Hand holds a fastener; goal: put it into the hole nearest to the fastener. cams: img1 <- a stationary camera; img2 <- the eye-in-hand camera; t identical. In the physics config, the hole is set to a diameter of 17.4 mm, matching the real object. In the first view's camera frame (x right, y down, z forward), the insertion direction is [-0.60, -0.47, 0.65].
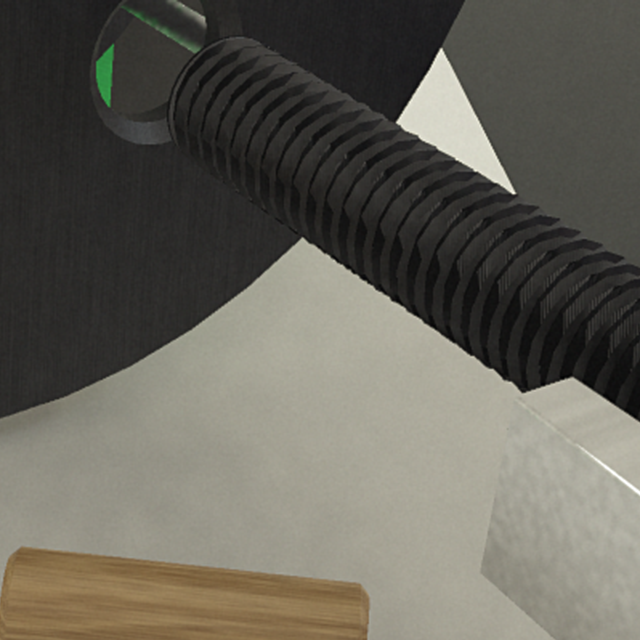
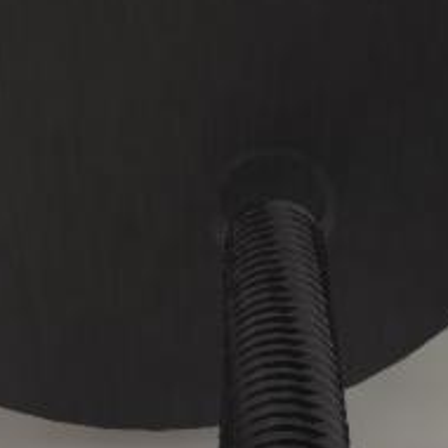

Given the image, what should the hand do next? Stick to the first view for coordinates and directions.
It's lined up and straight, so slide it straight in.

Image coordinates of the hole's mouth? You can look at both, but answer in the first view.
[168, 59]

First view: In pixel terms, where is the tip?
[221, 98]

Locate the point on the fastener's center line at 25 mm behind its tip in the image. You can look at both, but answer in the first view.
[355, 185]

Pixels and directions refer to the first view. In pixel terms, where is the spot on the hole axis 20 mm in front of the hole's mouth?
[268, 123]

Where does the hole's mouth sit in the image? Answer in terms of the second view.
[272, 209]

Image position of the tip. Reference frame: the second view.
[273, 242]

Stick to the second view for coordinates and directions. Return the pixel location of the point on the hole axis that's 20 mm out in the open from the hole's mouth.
[275, 266]

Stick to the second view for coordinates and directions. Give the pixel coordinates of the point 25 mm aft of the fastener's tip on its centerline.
[278, 322]

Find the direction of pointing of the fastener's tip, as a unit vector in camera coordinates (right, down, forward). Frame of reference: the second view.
[0.00, -0.55, 0.83]

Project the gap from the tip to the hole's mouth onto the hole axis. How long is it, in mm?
11.0 mm

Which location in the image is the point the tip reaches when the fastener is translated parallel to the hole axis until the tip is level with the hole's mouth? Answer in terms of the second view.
[272, 212]

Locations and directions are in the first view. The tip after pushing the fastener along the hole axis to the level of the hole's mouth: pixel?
[167, 64]

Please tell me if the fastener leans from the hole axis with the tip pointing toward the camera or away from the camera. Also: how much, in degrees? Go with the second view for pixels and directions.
Away, 0.2°
